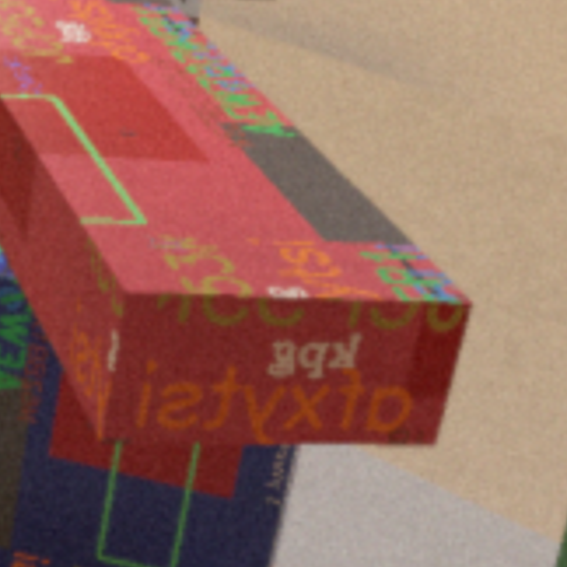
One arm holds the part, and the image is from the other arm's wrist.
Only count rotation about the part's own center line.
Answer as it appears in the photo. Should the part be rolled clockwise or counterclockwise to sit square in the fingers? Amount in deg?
Counterclockwise, 1.6°
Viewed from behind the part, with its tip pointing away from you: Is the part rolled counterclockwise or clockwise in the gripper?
Counterclockwise
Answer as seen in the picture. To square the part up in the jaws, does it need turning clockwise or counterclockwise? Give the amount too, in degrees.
Counterclockwise, 1.6°
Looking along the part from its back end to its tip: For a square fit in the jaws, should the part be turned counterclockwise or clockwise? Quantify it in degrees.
Clockwise, 1.6°
